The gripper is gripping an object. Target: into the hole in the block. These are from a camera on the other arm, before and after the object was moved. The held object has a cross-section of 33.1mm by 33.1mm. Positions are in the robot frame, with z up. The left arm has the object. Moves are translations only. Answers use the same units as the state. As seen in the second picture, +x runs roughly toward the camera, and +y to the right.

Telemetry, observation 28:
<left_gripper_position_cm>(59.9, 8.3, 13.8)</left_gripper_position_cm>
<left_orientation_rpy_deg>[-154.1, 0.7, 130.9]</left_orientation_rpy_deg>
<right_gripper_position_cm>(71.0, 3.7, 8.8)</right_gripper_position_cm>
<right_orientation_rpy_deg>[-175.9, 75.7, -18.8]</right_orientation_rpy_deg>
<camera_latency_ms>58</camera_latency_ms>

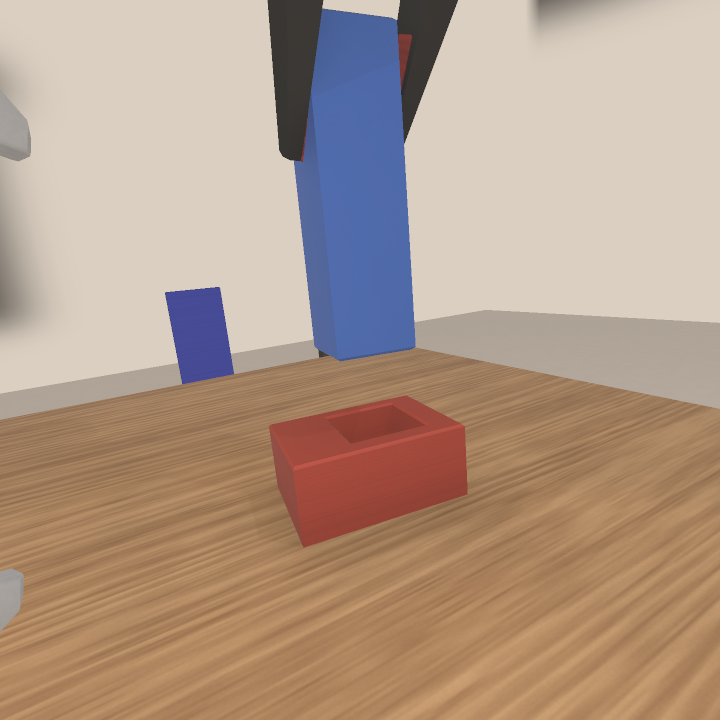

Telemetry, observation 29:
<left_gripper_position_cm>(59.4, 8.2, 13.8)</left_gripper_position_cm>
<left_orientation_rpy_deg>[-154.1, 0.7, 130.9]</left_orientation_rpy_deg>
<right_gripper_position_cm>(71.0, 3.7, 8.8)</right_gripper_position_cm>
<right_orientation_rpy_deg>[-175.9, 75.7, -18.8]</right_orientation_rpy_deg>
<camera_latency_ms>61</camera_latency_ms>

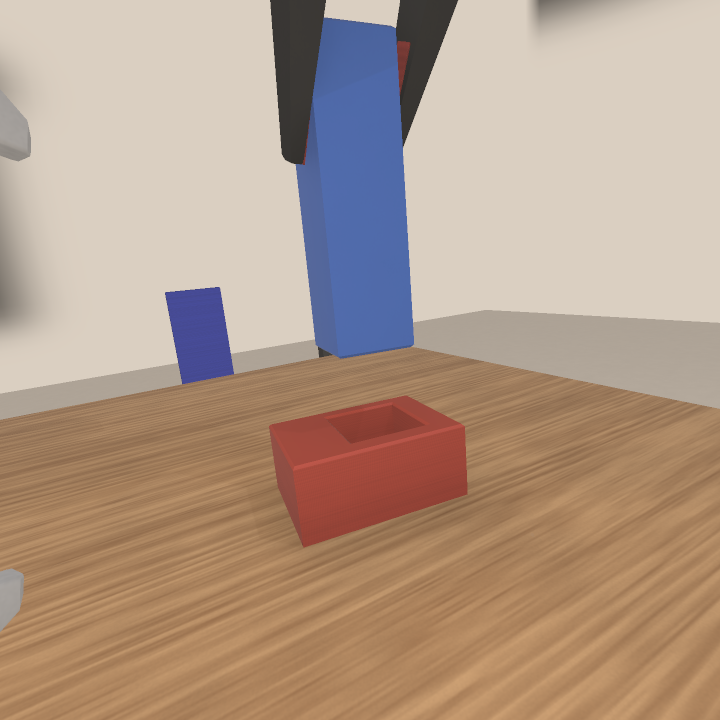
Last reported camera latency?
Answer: 61 ms
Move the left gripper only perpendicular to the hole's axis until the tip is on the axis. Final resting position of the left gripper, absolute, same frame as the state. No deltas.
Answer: (59.8, 8.4, 13.8)
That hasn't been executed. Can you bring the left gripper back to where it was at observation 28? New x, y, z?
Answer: (59.9, 8.3, 13.8)
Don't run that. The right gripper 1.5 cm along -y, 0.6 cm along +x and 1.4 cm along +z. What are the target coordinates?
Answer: (71.6, 2.2, 10.2)
